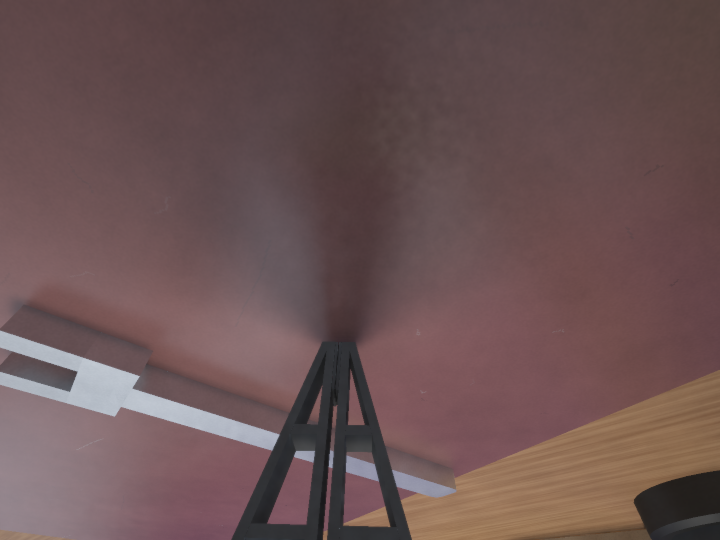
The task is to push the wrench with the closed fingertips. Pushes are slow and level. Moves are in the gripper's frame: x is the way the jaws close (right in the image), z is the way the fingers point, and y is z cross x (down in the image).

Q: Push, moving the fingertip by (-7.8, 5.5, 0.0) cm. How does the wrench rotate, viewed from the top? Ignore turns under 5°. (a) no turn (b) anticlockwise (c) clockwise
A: b

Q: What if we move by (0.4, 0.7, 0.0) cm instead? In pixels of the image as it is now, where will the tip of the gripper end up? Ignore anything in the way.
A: (351, 363)

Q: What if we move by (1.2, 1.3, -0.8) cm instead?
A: (373, 394)

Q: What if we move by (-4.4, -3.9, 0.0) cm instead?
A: (166, 263)

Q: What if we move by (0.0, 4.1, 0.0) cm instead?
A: (344, 409)
